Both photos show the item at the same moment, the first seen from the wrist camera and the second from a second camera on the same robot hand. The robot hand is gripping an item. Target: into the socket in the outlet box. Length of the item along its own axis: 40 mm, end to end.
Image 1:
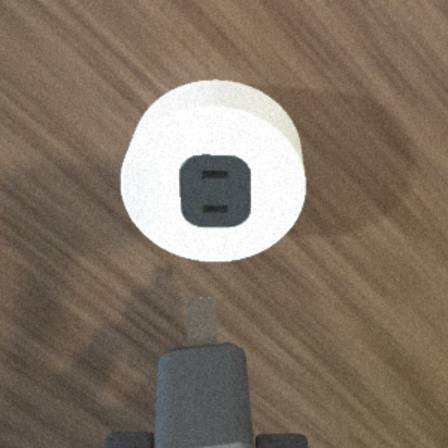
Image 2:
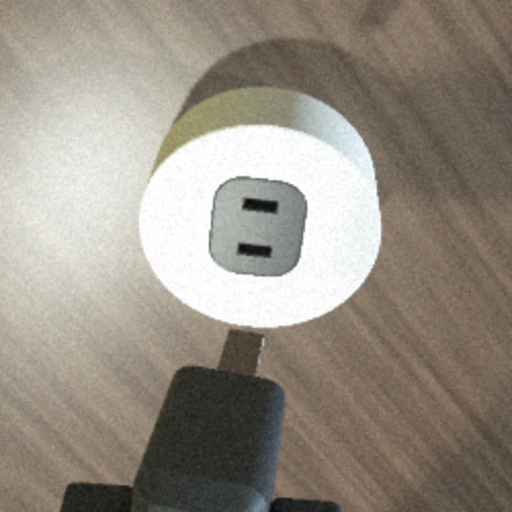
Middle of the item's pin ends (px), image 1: (202, 317)
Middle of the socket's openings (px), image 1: (215, 192)
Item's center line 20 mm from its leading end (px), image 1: (204, 396)
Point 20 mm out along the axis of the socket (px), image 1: (210, 234)
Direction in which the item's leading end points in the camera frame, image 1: [-0.12, -0.49, 0.86]
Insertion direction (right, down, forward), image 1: [-0.02, -0.41, 0.91]
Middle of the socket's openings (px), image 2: (257, 228)
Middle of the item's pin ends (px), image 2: (243, 363)
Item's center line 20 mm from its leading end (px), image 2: (220, 451)
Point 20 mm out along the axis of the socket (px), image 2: (250, 286)
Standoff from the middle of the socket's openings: 45 mm
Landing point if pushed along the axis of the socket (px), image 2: (259, 212)
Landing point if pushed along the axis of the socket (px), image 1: (215, 204)
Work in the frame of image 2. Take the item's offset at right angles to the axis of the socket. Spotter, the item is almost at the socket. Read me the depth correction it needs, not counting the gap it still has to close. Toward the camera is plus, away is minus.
-4 mm
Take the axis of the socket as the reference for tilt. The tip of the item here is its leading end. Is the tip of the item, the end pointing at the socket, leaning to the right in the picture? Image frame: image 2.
Yes
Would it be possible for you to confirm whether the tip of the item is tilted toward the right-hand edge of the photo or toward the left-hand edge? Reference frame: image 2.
It is tilted toward the right-hand edge.
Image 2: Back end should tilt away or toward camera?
away
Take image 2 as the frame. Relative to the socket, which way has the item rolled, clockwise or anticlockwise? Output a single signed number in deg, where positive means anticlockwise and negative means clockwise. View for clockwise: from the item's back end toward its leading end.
1.1
